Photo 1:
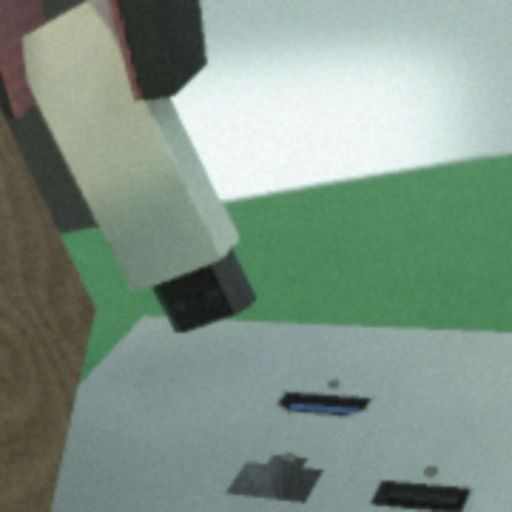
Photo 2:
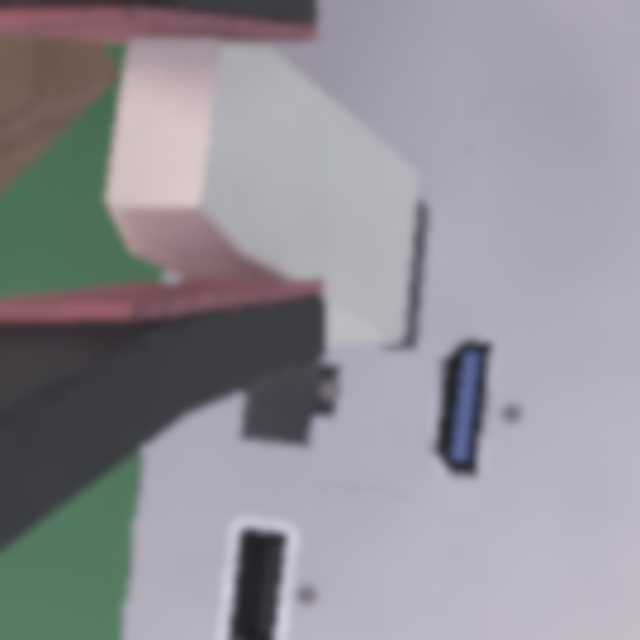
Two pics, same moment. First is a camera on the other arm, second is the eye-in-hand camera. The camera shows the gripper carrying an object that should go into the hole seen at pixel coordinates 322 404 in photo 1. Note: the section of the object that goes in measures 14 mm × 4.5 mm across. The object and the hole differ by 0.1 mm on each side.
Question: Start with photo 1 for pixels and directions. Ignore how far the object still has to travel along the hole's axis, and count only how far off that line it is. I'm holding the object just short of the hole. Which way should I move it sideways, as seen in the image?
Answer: Right.
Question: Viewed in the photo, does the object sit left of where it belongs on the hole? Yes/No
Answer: Yes
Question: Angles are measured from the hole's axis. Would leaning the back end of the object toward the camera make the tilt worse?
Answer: No
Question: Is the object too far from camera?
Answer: Yes
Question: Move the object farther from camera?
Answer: No
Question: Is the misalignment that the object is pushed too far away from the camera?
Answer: Yes
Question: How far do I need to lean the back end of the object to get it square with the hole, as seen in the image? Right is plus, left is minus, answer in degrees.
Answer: 13.1°
